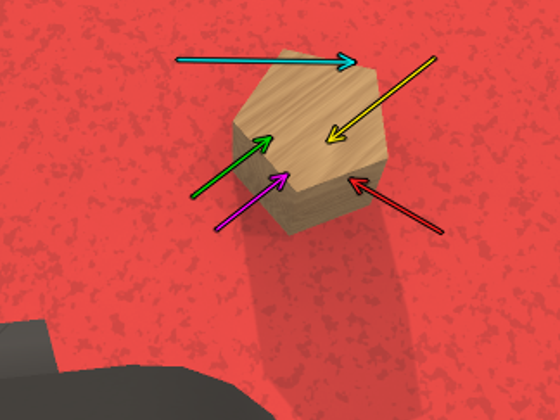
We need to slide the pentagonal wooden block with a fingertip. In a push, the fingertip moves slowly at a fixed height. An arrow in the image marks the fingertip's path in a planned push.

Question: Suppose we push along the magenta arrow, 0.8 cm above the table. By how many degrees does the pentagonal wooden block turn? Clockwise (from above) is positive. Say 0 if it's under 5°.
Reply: 0
